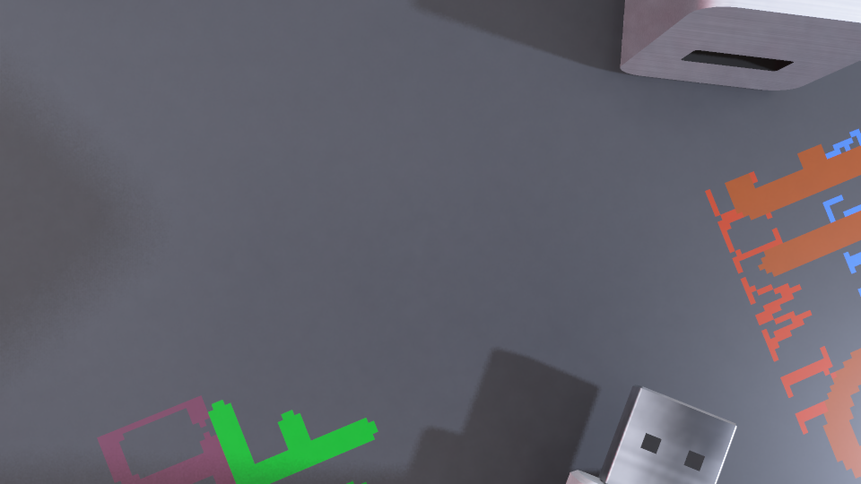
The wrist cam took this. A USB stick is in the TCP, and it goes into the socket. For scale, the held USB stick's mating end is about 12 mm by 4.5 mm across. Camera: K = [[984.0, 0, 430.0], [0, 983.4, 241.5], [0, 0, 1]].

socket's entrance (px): (736, 60)
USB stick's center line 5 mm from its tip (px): (669, 444)
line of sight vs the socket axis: 75°
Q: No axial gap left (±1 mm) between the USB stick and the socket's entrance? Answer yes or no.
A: no
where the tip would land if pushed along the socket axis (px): (707, 53)
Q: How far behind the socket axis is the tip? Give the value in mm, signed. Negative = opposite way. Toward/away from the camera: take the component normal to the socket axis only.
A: -3.2
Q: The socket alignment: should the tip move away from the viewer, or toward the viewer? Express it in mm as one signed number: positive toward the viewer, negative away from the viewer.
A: -3.2
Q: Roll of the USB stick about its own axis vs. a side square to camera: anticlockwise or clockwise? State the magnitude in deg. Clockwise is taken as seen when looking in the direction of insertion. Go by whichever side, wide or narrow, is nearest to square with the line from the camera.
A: clockwise, 15°
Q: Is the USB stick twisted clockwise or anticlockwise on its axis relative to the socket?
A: anticlockwise
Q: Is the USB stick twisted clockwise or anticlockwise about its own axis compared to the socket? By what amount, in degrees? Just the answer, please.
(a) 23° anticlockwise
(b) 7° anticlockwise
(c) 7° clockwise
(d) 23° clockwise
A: b
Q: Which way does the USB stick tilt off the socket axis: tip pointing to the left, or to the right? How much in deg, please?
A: right, 16°
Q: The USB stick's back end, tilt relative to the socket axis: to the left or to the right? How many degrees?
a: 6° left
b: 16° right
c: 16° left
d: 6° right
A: c
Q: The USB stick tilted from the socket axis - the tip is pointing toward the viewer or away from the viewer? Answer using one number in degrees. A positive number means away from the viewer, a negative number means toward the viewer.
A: +6
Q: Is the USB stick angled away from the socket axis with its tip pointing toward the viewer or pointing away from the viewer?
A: away
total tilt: 17°
